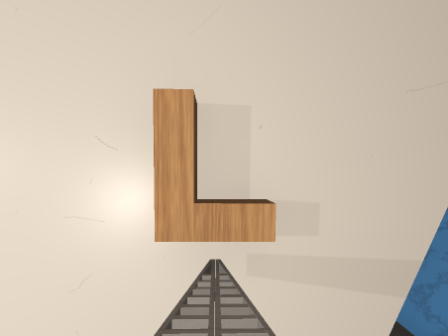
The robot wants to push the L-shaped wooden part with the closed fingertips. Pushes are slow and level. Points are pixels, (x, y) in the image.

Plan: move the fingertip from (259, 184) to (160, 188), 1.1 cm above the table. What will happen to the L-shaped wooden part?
It slides along with almost no turn.
